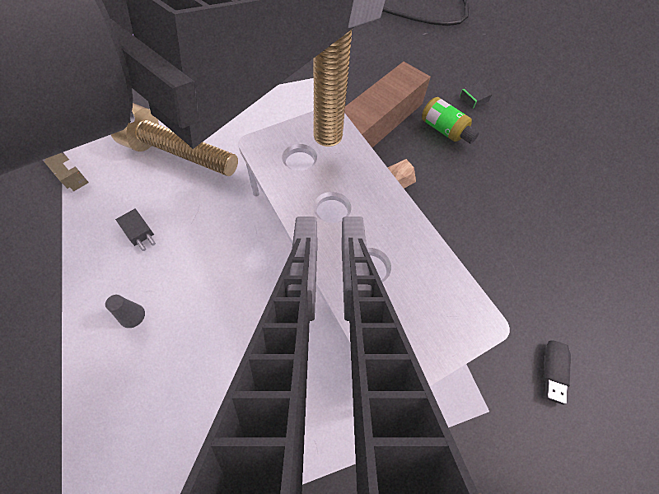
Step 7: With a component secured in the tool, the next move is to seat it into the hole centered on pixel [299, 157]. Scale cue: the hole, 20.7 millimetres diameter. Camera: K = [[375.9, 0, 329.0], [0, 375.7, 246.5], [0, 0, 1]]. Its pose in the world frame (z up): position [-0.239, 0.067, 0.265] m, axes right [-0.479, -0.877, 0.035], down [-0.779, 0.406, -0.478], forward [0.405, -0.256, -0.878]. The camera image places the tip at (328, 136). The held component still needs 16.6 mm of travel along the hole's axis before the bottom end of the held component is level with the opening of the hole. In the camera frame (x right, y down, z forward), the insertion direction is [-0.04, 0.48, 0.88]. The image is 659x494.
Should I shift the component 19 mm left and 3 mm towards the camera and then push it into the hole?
Yes. It's already straight, so go ahead.
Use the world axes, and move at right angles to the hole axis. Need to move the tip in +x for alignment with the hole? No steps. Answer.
yes
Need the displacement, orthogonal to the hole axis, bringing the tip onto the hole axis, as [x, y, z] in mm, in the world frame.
[6.0, 18.8, 0.0]
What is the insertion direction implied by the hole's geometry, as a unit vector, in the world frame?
[0.00, 0.00, -1.00]
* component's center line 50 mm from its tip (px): (330, 69)
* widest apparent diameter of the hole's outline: 29 px
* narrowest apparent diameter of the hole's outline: 22 px
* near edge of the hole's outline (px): (299, 168)
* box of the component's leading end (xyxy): [314, 126, 341, 146]
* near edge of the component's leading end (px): (328, 146)
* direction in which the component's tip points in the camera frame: [-0.04, 0.48, 0.88]
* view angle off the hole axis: 42 degrees
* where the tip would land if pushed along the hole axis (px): (327, 153)
